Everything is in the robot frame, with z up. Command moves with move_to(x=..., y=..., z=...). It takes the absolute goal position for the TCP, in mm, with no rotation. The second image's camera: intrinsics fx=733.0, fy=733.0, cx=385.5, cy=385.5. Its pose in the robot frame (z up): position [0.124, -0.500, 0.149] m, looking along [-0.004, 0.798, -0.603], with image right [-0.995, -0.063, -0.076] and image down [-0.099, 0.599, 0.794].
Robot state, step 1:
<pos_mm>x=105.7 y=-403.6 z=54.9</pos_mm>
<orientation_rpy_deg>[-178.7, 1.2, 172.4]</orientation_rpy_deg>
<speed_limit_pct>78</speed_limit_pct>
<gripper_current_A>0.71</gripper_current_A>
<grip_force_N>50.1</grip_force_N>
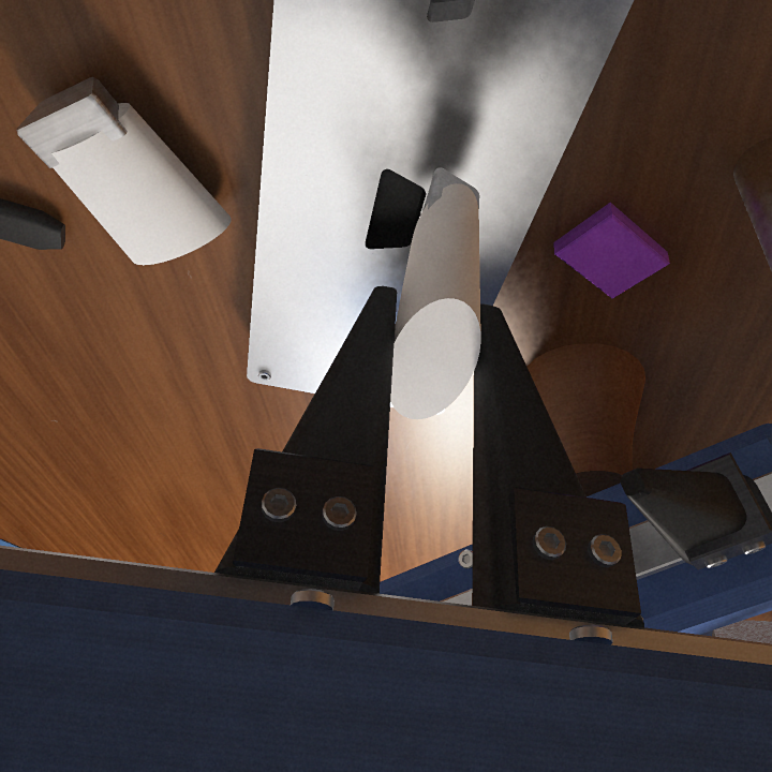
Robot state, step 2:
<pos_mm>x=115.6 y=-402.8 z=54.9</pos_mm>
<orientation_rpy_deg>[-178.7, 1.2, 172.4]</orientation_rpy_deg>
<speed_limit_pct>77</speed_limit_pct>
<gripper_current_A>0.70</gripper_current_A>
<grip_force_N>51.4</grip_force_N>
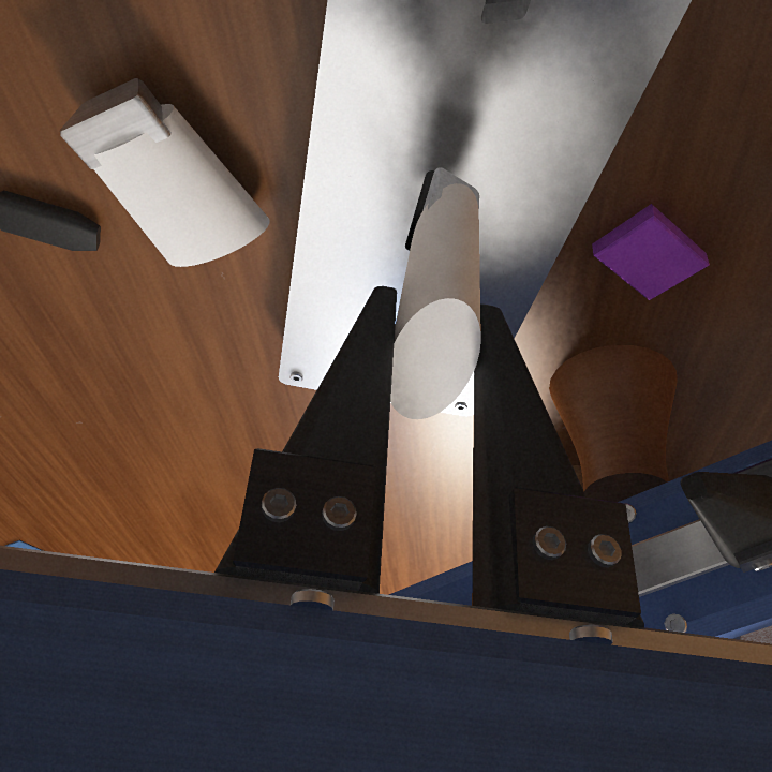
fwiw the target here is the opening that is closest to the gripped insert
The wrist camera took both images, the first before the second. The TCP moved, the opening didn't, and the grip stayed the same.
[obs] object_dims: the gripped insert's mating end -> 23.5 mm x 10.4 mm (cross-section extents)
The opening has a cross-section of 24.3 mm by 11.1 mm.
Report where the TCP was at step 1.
x=105.7 y=-403.6 z=54.9
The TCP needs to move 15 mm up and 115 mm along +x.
move_to(x=230.6, y=-402.8, z=69.9)
